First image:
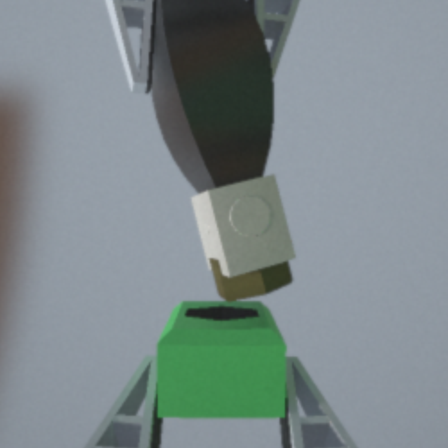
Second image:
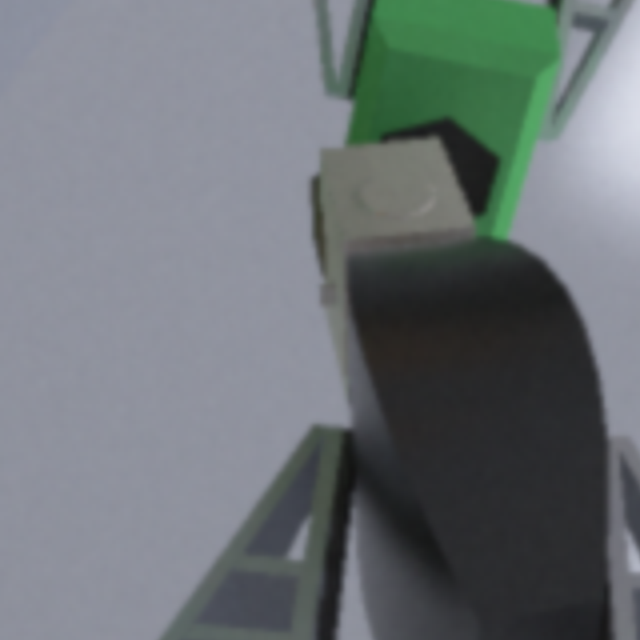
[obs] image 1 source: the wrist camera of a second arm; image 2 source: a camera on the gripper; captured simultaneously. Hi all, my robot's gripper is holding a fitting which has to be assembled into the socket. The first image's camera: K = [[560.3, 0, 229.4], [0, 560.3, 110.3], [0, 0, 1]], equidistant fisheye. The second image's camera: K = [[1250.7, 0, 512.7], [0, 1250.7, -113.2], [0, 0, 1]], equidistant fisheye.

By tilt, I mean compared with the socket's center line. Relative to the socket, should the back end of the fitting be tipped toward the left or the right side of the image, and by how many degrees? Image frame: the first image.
Toward the right side, 14.4 degrees
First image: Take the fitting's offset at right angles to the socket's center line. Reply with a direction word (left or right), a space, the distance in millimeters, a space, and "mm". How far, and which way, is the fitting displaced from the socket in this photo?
right 6.8 mm
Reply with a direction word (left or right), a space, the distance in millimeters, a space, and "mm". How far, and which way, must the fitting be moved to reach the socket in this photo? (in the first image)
left 6.8 mm
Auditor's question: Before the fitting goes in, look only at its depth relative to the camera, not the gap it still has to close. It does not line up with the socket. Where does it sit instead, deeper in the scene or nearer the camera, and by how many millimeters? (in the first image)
Deeper in the scene, 2.6 mm
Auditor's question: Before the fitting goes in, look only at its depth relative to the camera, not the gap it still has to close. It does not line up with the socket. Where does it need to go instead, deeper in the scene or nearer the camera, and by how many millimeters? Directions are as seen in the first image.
Nearer the camera, 2.6 mm
